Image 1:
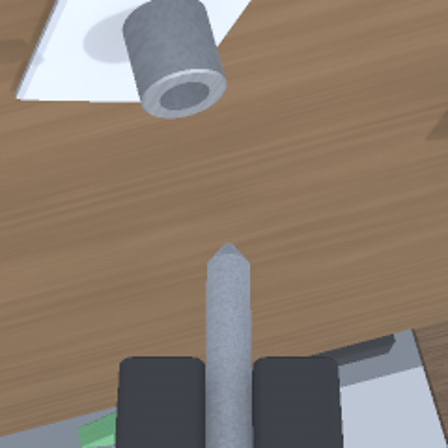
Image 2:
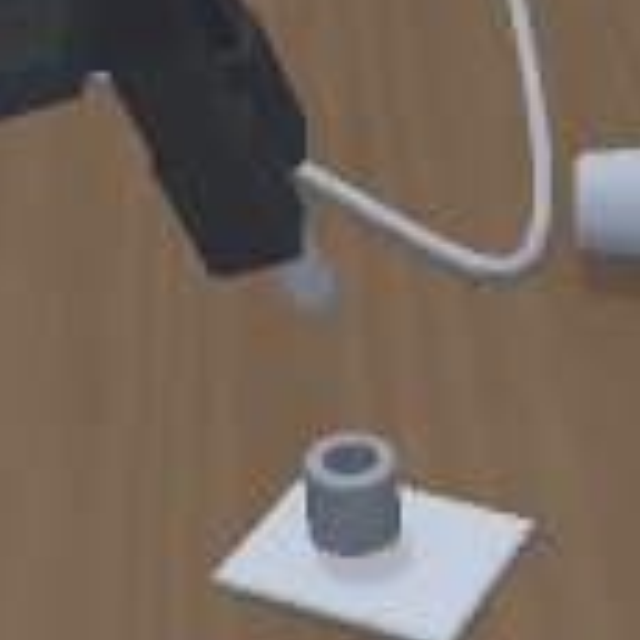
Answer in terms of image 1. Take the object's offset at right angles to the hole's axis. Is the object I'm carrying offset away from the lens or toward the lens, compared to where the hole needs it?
It's offset toward the lens.

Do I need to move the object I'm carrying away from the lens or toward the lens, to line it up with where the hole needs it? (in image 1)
I need to move it away from the lens.

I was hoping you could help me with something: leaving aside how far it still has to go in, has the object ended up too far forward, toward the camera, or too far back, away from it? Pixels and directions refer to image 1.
forward

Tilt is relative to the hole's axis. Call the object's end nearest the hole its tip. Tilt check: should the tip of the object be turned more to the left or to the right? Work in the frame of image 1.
left

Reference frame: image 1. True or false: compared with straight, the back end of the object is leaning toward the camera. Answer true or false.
true

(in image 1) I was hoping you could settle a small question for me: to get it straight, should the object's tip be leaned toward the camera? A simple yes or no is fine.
Yes

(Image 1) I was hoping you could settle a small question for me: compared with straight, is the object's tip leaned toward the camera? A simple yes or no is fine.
No
